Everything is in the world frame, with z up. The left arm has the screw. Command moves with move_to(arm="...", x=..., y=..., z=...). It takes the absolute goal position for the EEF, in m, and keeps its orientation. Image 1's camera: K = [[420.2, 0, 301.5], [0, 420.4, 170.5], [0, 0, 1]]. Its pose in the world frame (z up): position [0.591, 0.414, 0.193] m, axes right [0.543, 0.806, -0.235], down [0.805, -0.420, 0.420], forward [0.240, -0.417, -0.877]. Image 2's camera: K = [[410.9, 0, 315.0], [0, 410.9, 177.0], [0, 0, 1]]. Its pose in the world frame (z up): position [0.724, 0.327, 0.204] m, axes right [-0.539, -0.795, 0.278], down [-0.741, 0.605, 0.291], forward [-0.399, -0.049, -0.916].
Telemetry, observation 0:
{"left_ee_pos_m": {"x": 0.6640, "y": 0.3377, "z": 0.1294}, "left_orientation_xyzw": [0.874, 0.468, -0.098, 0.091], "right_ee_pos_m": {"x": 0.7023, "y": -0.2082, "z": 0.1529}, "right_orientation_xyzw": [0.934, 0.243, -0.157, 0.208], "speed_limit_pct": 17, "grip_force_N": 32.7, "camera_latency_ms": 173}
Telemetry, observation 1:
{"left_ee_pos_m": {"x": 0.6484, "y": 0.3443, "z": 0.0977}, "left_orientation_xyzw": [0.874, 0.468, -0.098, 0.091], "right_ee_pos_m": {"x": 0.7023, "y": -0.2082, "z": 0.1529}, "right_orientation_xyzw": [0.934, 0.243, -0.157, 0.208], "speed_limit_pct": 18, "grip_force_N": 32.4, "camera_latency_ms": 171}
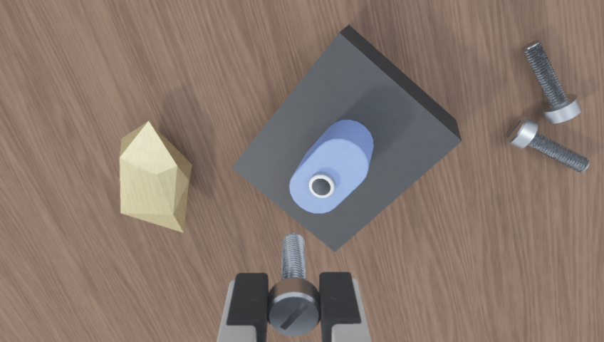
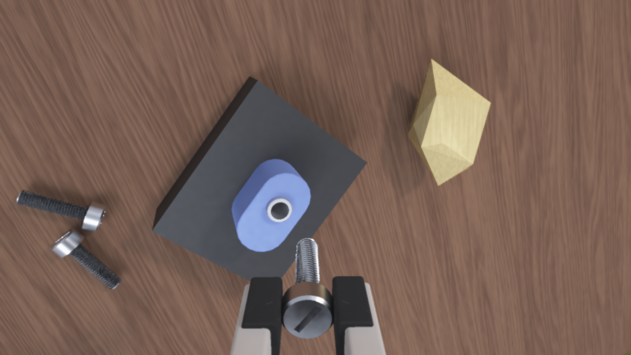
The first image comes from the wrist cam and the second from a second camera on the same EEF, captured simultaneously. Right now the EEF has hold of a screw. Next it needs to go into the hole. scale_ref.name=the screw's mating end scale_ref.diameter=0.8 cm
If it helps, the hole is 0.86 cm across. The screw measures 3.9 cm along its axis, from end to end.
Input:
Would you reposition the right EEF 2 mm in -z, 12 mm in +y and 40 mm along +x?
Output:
move_to(arm="right", x=0.7423, y=-0.1962, z=0.1509)
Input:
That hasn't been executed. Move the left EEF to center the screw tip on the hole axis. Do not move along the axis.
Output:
move_to(arm="left", x=0.6481, y=0.3469, z=0.0977)
